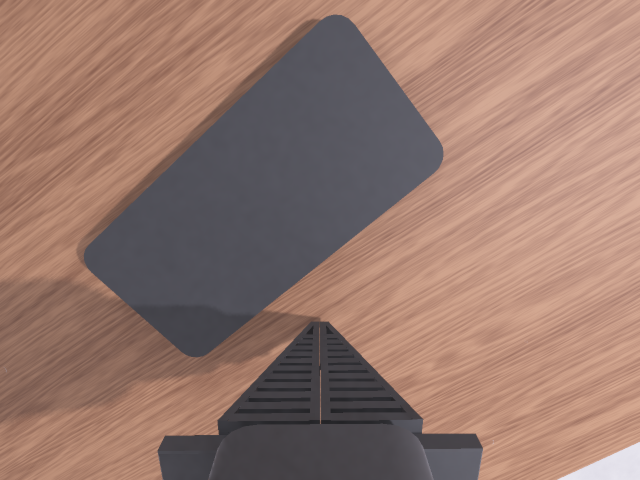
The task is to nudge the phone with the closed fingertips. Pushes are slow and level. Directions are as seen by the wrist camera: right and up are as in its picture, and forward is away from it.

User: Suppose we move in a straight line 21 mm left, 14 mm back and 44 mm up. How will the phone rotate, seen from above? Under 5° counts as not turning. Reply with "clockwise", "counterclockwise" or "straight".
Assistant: straight
